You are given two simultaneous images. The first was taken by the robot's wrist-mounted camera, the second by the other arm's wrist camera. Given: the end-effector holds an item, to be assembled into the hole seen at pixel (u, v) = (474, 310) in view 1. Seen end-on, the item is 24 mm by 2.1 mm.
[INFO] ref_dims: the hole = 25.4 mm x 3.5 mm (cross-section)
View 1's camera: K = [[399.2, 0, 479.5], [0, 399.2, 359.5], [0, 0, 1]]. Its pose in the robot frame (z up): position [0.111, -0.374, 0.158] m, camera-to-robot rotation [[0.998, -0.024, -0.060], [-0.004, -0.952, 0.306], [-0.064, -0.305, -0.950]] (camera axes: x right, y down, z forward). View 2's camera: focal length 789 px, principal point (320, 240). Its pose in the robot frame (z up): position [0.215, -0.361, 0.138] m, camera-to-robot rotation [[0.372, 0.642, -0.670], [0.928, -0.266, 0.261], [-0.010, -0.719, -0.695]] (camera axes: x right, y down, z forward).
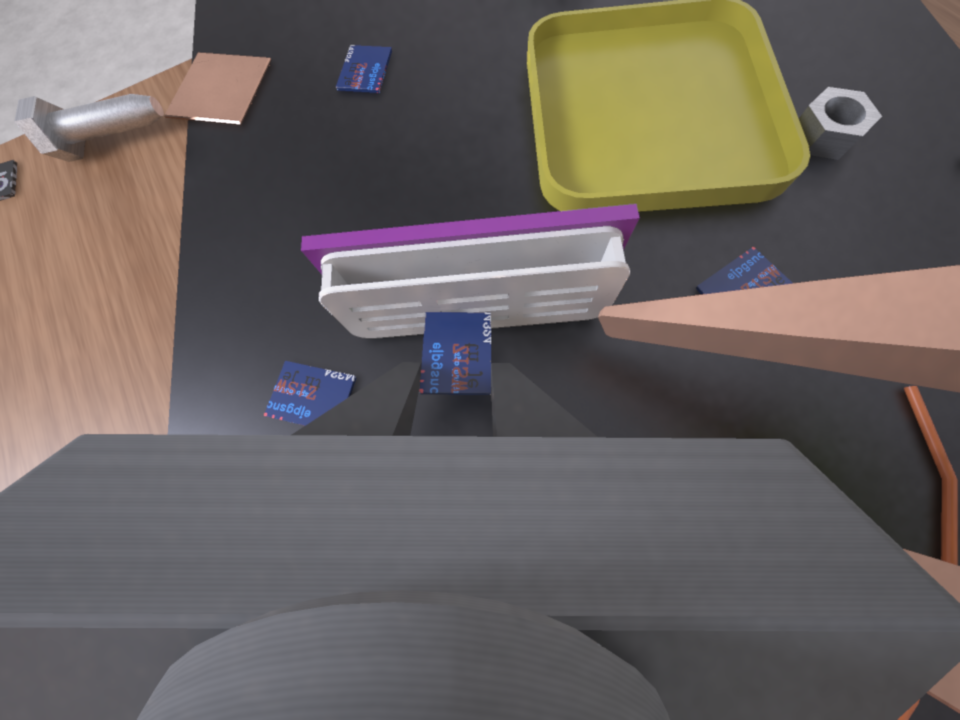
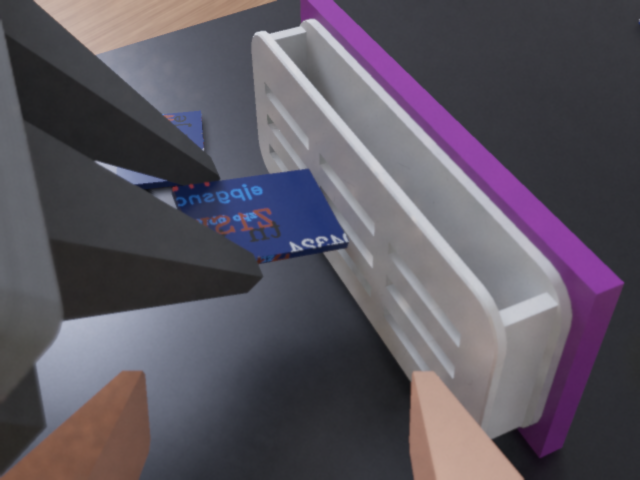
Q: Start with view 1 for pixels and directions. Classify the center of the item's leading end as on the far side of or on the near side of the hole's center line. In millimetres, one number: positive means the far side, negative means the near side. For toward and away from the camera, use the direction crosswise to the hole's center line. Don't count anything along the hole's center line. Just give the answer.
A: -0.4

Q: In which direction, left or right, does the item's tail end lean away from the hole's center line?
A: left

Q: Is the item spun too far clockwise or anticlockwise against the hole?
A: clockwise

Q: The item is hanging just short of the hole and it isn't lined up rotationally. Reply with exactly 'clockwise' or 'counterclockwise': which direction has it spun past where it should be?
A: clockwise

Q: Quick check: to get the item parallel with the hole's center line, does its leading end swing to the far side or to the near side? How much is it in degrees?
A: near side, 7.9°

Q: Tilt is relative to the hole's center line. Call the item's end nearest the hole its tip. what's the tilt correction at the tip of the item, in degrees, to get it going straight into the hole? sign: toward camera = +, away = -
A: +7.9°

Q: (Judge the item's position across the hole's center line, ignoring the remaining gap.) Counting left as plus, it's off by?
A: 6.2 mm
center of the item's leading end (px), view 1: (458, 313)
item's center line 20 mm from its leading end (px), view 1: (456, 361)
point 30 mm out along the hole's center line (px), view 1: (479, 387)
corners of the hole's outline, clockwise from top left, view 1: (440, 311), (508, 305), (508, 309), (441, 315)
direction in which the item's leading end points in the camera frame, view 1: [0.01, -0.90, 0.44]
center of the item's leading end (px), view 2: (328, 206)
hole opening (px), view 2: (345, 224)
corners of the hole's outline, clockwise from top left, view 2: (319, 184), (372, 256), (372, 268), (319, 196)
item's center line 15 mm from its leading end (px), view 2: (263, 216)
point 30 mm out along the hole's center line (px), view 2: (214, 268)
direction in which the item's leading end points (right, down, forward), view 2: [0.92, -0.16, 0.36]
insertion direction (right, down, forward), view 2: [0.90, -0.31, 0.30]
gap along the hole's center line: 1.1 mm
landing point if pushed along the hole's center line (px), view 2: (332, 205)
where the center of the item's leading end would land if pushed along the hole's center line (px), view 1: (458, 310)

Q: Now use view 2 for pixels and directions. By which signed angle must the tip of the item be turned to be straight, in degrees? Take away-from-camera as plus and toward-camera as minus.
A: -3.3°

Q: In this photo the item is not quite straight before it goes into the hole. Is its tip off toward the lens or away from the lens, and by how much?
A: Away from the lens, 3.3°
